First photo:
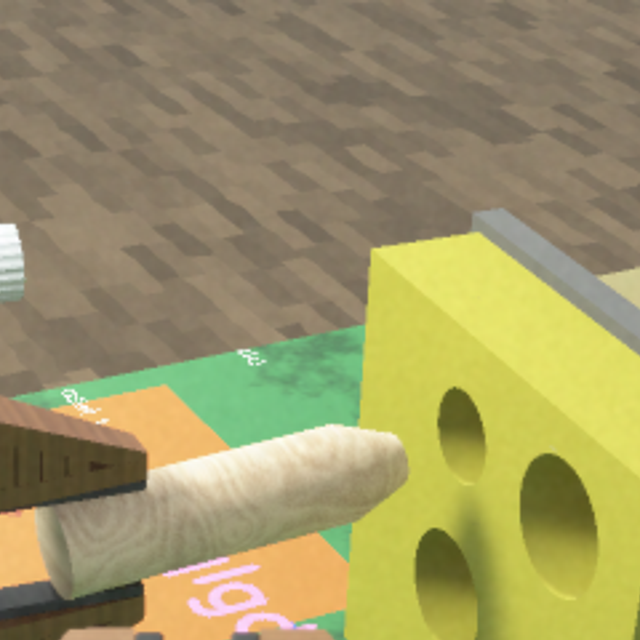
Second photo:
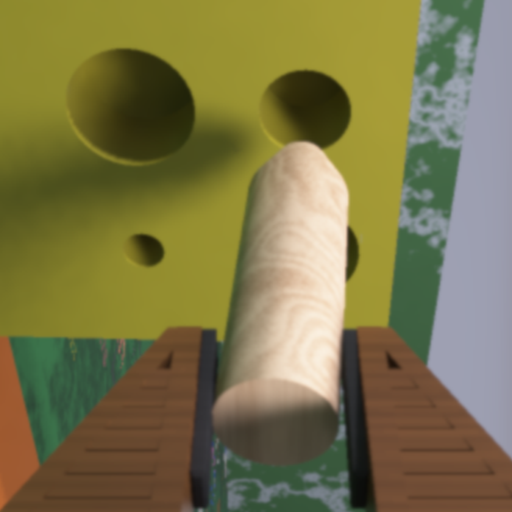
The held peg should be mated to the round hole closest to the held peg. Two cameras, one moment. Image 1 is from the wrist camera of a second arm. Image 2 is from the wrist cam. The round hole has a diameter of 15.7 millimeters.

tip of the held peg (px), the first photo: (395, 459)
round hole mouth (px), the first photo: (461, 436)
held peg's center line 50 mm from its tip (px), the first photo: (97, 537)
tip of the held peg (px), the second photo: (301, 163)
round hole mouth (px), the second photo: (304, 112)
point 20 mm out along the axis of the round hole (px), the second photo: (304, 175)
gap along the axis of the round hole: 12.8 mm
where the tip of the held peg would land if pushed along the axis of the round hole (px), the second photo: (301, 124)
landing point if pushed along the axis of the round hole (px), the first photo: (468, 445)

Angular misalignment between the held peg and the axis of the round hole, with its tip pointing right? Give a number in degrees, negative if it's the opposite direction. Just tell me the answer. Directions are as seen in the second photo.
+3

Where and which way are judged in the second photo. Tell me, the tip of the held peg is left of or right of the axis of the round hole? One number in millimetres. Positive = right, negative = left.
-0.5

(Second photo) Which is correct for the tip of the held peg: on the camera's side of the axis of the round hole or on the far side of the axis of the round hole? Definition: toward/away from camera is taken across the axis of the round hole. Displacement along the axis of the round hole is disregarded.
far side

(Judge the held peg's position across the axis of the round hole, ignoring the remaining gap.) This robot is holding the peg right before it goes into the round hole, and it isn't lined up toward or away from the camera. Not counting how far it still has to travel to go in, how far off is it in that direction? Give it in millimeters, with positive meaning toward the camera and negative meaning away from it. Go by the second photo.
-2.3 mm

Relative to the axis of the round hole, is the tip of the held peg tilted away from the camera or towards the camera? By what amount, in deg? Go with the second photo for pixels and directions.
towards, 2°

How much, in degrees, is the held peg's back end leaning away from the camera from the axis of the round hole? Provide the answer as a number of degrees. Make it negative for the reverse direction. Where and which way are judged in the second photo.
+2
